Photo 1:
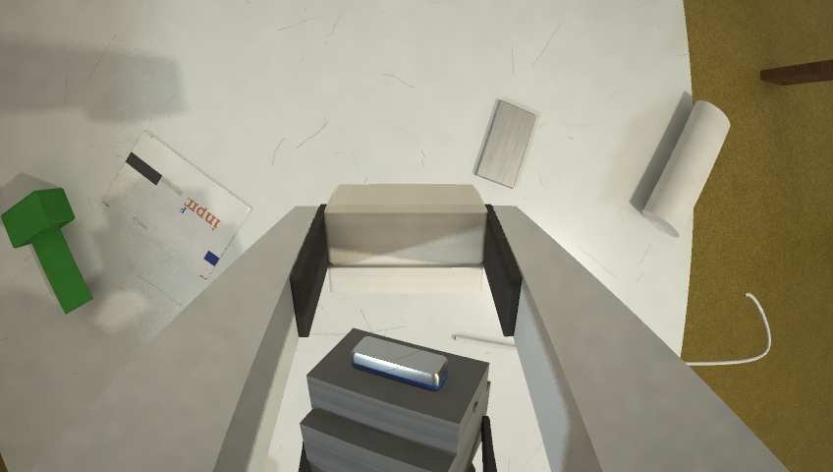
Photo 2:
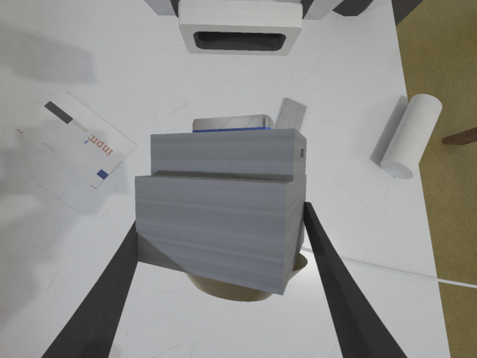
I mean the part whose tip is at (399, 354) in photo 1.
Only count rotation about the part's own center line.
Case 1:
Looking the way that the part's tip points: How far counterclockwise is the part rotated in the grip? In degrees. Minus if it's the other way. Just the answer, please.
24.5
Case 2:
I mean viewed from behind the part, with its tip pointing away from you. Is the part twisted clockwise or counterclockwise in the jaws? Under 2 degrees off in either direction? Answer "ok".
counterclockwise
